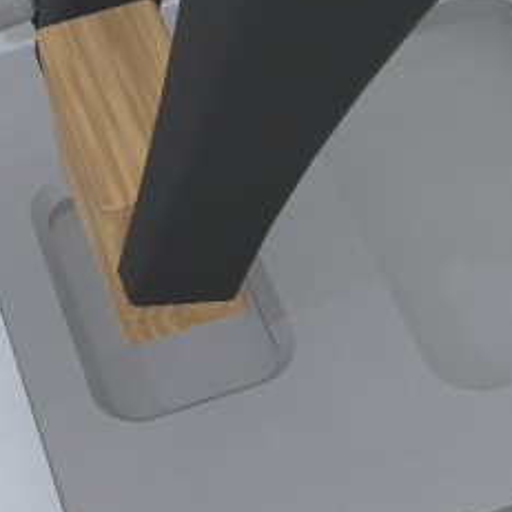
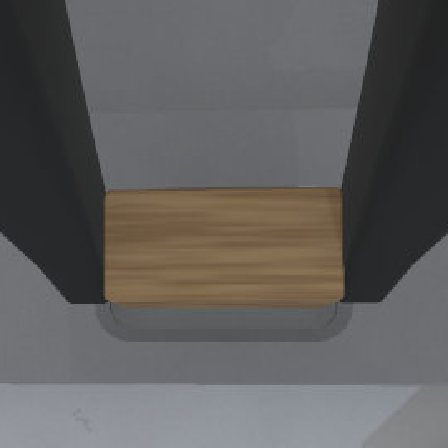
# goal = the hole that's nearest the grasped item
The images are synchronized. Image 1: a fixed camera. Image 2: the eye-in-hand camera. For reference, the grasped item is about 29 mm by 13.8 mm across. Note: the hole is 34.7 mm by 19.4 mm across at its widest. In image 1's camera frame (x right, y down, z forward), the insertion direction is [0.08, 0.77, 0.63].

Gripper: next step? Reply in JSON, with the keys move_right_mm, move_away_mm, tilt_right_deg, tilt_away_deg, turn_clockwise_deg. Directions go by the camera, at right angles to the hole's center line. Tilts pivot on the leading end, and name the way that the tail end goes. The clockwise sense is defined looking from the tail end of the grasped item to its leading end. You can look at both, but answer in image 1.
{"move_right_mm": 0.1, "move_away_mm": 0.1, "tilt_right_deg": 0, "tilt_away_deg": 0, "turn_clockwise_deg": 0}
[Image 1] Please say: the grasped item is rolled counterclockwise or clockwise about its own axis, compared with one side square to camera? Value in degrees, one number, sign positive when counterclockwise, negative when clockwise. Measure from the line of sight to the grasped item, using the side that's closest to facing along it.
+10
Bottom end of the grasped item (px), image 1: [151, 234]
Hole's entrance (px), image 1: [157, 273]
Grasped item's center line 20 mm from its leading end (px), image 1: [131, 108]
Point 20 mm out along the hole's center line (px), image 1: [138, 152]
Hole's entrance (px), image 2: [222, 264]
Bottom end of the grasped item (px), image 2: [222, 260]
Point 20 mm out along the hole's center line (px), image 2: [222, 250]
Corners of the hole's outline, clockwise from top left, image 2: [108, 201], [337, 198], [340, 328], [107, 328]
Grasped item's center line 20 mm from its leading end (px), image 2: [222, 245]
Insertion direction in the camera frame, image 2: [0.09, 0.10, 0.99]
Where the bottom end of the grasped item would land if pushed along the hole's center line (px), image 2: [222, 264]
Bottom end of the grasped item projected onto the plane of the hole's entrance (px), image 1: [157, 273]
